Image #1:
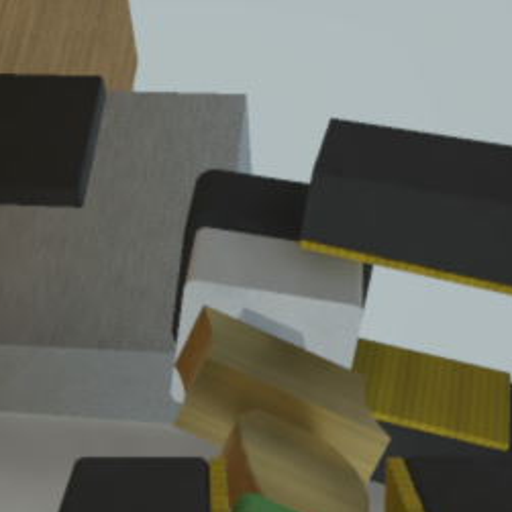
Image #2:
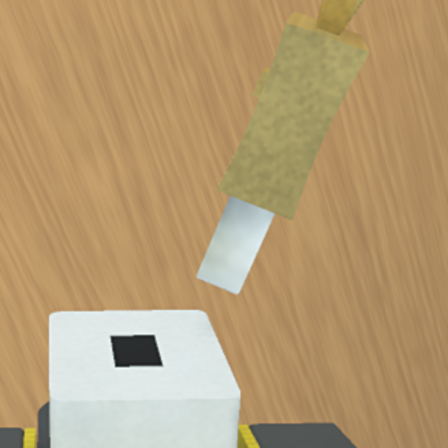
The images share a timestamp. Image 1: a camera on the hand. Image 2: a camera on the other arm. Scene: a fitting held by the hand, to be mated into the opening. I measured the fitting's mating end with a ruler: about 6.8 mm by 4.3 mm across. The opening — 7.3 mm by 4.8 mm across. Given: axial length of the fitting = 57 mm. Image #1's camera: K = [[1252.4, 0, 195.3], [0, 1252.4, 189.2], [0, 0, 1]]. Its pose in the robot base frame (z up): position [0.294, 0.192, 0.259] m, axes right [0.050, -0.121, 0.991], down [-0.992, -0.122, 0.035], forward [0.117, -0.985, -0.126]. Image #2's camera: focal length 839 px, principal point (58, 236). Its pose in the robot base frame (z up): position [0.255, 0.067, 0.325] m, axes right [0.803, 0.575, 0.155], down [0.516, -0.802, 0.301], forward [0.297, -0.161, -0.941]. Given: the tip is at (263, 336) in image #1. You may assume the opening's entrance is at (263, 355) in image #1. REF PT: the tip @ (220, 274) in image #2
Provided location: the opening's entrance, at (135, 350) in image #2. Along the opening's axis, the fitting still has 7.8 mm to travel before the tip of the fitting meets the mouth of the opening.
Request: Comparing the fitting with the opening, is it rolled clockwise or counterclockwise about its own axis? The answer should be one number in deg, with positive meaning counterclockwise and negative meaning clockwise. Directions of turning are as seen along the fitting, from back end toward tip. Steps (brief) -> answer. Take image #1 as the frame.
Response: Across its tip, its midline runs from (234, 323) to (292, 349)
Matched to the opening, that would run from (231, 332) to (295, 340)
So it's rolled about 18° clockwise
Final answer: -18
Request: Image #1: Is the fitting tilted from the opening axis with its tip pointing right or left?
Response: left
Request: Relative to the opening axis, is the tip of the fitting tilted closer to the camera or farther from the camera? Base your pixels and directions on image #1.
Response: farther
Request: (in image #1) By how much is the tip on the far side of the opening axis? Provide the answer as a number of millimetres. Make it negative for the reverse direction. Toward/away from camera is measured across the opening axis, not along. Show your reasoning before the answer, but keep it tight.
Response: Image #1: tip at (263, 336), opening at (263, 355)
Image #2: tip at (220, 274), opening at (135, 350)
Let g be the gap along the axis, d the offset away from image #1's camera, and s the offset to the right in image #1
s ≈ -0.3 mm
In image #1 it looks -2.0 mm out along the axis: 0.6 g + 0.8 d = -2.0
In image #2 it looks 7.7 mm out along the axis: 0.9 g - 0.07 d - 0.44 s = 7.7
Solving: g = 7.8 mm, d = -8.3 mm
Final answer: -8.3
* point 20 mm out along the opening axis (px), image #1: (250, 475)
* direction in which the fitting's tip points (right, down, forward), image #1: [-0.01, -0.21, 0.98]
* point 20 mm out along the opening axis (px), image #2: (139, 157)
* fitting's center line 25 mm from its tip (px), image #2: (326, 31)
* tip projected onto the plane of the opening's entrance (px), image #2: (216, 346)
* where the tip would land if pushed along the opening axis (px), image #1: (268, 294)
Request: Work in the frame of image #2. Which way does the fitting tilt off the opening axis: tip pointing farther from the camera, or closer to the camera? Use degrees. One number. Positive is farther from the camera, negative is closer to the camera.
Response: 2
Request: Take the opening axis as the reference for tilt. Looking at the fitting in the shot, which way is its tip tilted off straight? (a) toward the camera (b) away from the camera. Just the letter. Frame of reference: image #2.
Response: b
